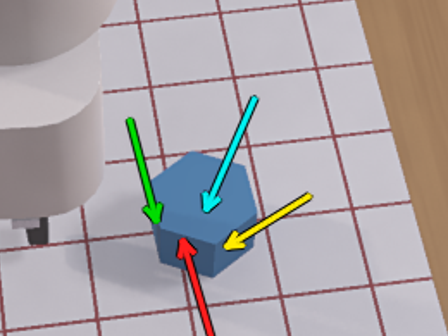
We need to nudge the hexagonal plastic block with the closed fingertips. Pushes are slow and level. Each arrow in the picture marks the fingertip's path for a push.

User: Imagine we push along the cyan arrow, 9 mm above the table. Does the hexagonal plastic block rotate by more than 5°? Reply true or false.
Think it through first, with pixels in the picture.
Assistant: The push goes from (254, 98) to (206, 209).
In the picture, it goes mostly down.
The center of mass is at (202, 214). Projected to the push's height, it's at (201, 220).
The push's line passes through the center of mass.
Pushing down, through the center of mass, slides it with almost no turn.
Answer: false
